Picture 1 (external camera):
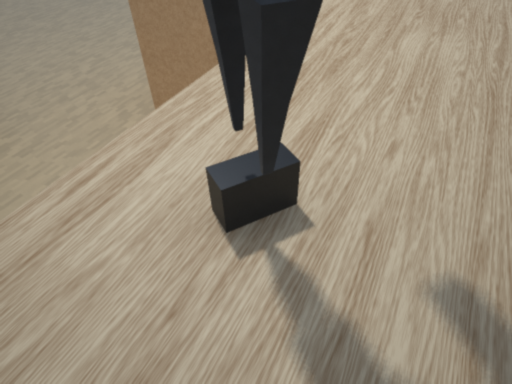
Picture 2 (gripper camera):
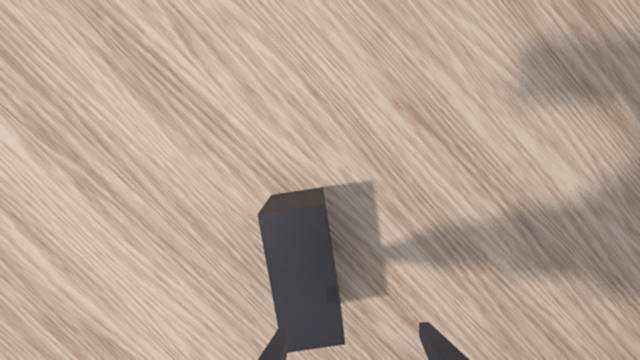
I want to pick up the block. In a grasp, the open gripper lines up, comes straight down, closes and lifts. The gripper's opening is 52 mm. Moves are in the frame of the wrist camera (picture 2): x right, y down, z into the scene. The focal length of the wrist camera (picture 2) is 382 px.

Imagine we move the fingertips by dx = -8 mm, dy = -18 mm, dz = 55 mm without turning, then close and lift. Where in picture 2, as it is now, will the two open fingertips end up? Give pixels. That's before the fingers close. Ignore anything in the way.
(281, 260) and (377, 256)

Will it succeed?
No
